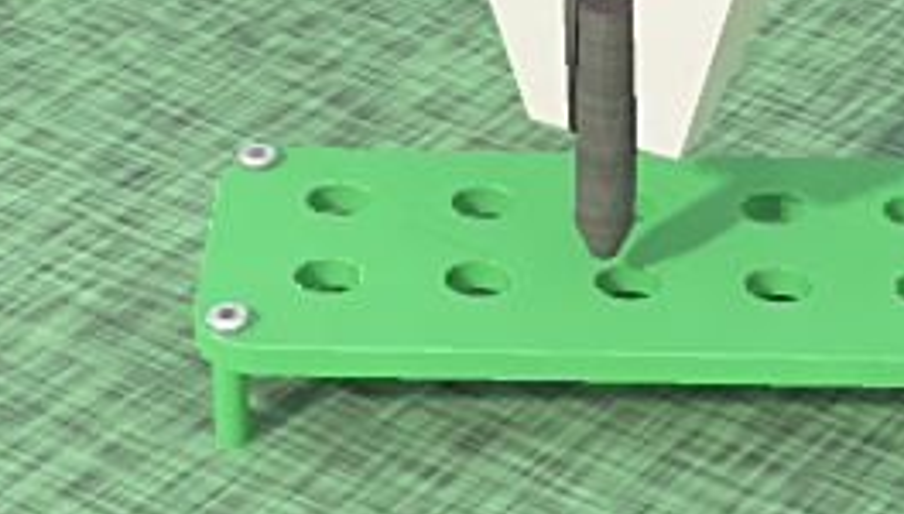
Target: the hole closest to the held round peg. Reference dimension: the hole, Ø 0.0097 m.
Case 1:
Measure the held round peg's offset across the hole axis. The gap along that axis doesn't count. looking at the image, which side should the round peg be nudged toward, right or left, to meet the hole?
right
